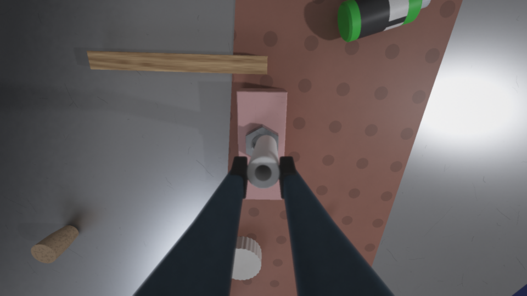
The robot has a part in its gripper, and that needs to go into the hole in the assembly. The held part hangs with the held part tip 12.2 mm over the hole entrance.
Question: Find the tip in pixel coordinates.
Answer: (266, 145)
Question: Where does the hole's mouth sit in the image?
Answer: (262, 145)
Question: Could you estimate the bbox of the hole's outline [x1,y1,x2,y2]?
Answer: [252, 135, 271, 154]
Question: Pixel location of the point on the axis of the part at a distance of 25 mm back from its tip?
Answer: (265, 151)
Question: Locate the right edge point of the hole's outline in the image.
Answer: (271, 145)
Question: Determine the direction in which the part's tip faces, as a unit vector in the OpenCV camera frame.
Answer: [0.03, -0.20, 0.98]
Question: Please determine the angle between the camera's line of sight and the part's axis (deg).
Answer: 11
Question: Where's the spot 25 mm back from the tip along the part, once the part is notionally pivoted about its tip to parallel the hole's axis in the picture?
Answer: (266, 155)
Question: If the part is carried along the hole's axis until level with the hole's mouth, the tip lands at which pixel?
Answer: (266, 141)
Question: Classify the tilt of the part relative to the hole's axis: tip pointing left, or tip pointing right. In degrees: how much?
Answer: 1 deg right
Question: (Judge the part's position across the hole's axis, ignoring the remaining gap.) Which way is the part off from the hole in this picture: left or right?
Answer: right
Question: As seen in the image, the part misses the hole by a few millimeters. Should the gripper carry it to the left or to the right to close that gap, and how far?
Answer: To the left, 4 mm
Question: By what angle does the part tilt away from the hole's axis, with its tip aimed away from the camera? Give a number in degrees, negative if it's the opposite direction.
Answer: 8
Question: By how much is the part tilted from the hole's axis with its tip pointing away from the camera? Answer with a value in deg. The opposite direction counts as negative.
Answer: 8
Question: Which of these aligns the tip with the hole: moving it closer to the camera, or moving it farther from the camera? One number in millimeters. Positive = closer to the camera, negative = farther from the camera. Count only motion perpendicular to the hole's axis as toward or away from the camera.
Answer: -4
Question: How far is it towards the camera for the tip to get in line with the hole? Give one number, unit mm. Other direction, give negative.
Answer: -4
